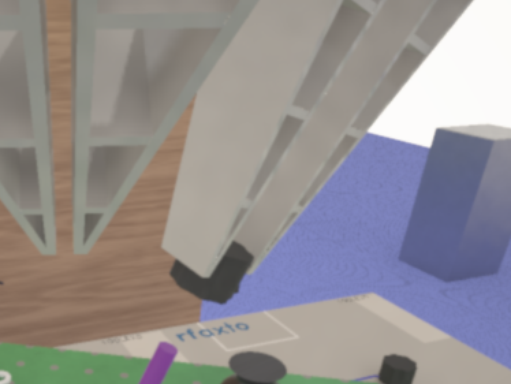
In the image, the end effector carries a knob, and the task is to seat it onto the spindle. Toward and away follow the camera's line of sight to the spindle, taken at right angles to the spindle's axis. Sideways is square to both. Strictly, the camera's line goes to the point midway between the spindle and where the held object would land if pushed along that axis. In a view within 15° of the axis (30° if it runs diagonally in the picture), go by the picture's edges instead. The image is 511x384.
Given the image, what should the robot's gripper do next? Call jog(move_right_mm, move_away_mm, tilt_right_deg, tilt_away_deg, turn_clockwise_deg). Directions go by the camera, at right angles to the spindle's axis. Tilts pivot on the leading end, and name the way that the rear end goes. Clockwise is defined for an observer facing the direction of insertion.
jog(0.1, 0.0, 0, 0, 0)
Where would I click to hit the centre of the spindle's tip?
(168,347)
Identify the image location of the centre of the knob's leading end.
(199,286)
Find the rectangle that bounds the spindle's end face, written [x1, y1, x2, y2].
[158, 341, 178, 354]
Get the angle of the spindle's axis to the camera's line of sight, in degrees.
63°
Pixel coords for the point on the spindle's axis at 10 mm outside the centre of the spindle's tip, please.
(181,323)
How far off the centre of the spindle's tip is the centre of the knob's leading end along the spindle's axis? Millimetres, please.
24.2 mm
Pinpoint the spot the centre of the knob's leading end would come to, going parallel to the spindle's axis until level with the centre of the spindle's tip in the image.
(168,347)
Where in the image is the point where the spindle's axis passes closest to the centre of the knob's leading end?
(200,286)
